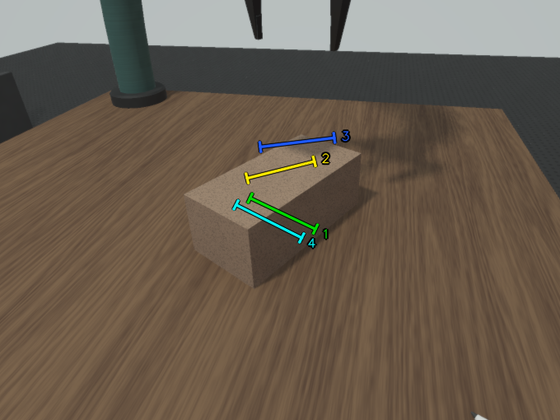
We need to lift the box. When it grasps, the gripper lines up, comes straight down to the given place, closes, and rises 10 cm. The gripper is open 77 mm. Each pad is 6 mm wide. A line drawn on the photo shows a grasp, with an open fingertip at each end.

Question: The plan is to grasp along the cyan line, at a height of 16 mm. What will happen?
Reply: It's held firmly, and lifts cleanly.
